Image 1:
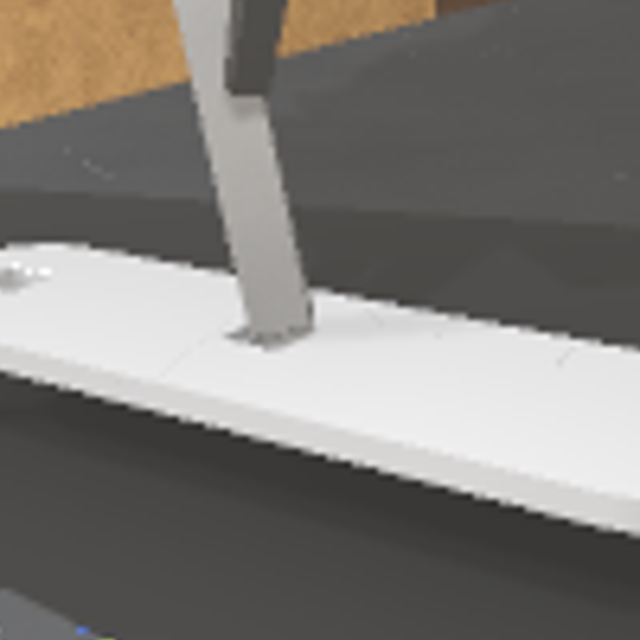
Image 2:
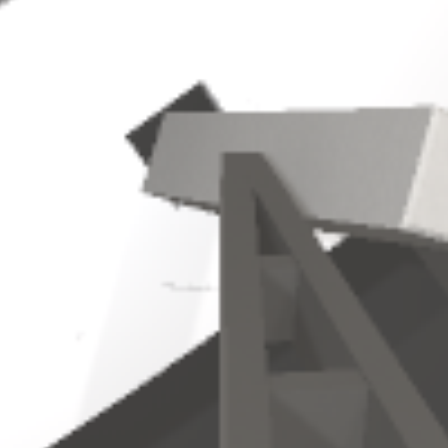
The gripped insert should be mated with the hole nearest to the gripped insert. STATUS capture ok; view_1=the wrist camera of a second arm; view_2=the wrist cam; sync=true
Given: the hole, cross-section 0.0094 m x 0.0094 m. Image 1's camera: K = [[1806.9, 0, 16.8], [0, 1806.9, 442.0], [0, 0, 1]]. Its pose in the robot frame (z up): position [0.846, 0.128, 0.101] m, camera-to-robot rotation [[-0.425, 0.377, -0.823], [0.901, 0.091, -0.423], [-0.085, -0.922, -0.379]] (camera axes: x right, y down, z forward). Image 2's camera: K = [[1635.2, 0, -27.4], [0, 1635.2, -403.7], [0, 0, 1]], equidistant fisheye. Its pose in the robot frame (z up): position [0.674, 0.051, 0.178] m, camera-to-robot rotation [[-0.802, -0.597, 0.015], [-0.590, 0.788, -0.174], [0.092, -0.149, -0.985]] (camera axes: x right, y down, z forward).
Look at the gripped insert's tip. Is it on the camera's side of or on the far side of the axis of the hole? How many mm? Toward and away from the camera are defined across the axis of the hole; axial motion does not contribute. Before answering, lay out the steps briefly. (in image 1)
Image 1: tip at [282, 325], hole at [270, 333]
Image 2: tip at [189, 164], hole at [189, 145]
Let g be the gap along the axis, d the offset away from image 1's camera, and s the offset to the right in image 1
s ≈ 1.7 mm
In image 1 it looks 1.0 mm out along the axis: 0.94 g + 0.33 d = 1.0
In image 2 it looks 1.2 mm out along the axis: 0.29 g + 0.89 d + 0.36 s = 1.2
Solving: g = 0.9 mm, d = 0.4 mm
Final answer: 0.4 mm to the far side
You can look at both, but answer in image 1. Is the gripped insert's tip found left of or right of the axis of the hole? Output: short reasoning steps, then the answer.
Tip at [282, 325], hole at [270, 333]
Gap along the axis ≈ 0.9 mm
Pushed straight in, it lands at [282, 332]
Its miss has a component of 12.9 px right
Scale that way ≈ 7.51 px/mm
Offset = 12.9 / 7.51 = 1.7 mm
Final answer: right
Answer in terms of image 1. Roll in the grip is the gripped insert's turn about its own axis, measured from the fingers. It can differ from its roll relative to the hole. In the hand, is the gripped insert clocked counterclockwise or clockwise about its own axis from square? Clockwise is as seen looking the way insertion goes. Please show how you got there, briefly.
Across its tip, its midline runs from [252, 331] to [313, 319]
Square in the fingers, that would run from [253, 334] to [311, 316]
So it's rolled about 18° clockwise
Final answer: clockwise
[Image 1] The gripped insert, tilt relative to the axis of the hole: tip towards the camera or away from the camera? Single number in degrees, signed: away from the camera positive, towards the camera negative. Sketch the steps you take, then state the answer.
If it were straight, the gripped insert would be seen about 71° from end-on
It's seen about 73° from end-on
Its rear end leans 73 - 71 = 2° away from the camera, so its tip points towards the camera
Final answer: -2
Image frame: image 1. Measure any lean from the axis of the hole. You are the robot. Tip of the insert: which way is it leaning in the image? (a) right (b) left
a
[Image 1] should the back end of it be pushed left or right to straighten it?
right
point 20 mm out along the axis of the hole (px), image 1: [265, 188]
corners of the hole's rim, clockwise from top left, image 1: [220, 337], [263, 317], [319, 329], [277, 349]
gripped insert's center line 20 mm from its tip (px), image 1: [250, 183]
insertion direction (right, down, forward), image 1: [0.08, 0.92, 0.38]
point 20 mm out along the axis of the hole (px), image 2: [240, 185]
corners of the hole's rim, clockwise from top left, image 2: [125, 136], [202, 80], [252, 153], [177, 208]
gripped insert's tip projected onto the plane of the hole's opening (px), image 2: [187, 162]
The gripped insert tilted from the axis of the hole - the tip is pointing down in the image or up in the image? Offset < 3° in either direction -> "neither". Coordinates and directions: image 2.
down
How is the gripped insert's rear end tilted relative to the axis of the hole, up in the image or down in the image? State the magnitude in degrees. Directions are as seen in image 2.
9° up
